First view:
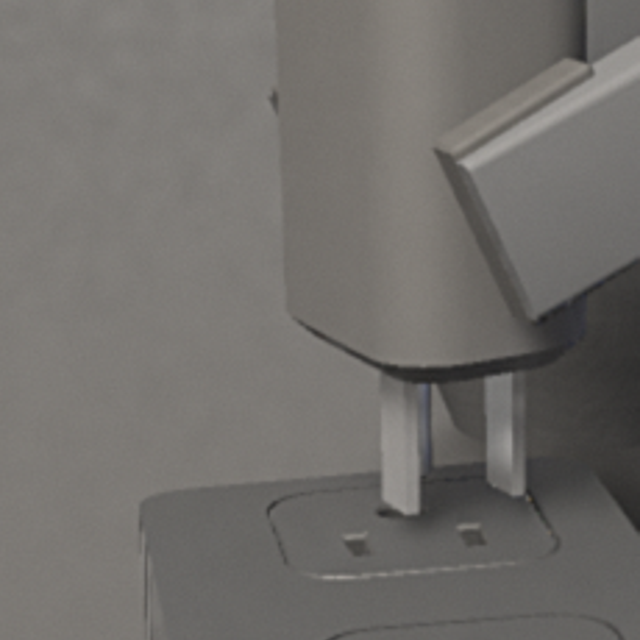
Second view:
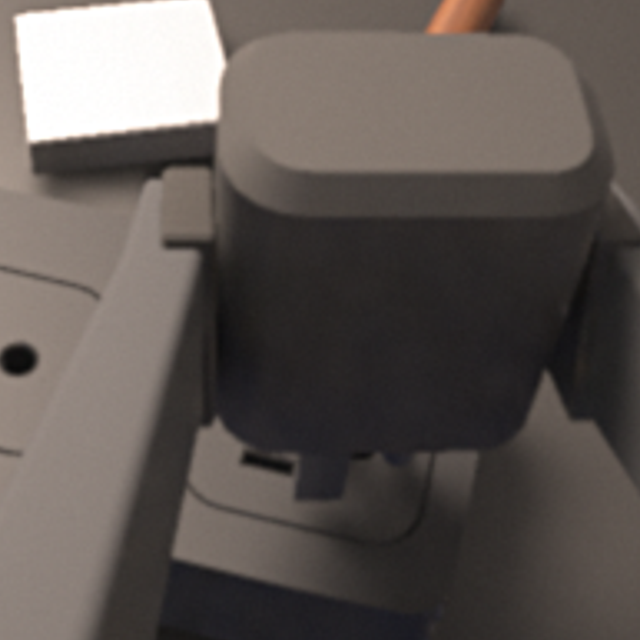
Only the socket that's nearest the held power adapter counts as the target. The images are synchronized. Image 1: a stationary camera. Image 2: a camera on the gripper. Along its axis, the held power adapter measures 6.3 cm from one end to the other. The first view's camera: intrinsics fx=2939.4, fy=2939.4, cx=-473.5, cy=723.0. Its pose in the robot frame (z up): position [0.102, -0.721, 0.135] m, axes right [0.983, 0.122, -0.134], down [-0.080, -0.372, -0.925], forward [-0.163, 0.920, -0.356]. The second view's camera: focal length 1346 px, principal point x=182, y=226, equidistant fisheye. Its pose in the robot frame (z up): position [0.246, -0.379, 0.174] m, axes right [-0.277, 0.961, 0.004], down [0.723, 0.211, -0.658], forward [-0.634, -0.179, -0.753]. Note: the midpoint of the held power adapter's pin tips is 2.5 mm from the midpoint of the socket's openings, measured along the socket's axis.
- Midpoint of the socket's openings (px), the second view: x=317, y=432
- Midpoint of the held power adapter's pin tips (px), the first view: x=433, y=488
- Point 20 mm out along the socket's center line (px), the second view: x=331, y=343
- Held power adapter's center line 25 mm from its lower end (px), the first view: x=430, y=278
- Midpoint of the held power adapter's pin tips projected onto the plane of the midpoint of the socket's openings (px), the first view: x=434, y=508
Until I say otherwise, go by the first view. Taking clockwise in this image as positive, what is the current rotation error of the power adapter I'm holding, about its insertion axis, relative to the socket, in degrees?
-16°
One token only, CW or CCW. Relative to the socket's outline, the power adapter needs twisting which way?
CW
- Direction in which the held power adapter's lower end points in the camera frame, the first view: [0.13, 0.92, 0.36]
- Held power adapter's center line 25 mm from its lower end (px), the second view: x=375, y=341
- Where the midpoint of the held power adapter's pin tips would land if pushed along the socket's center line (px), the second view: x=351, y=464
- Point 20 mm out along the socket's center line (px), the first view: x=404, y=358
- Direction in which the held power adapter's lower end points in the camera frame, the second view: [0.00, 0.65, 0.76]
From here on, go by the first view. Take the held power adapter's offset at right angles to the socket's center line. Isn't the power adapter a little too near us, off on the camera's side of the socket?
No
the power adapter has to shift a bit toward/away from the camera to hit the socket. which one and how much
toward, 6.0 mm
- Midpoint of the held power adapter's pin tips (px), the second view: x=353, y=454
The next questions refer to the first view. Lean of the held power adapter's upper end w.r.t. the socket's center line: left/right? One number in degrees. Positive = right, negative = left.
0
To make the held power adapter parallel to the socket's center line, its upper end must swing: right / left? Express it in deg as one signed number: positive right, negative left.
0
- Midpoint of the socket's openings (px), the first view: x=409, y=526
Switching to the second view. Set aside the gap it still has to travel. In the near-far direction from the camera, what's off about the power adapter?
It's too near the camera.
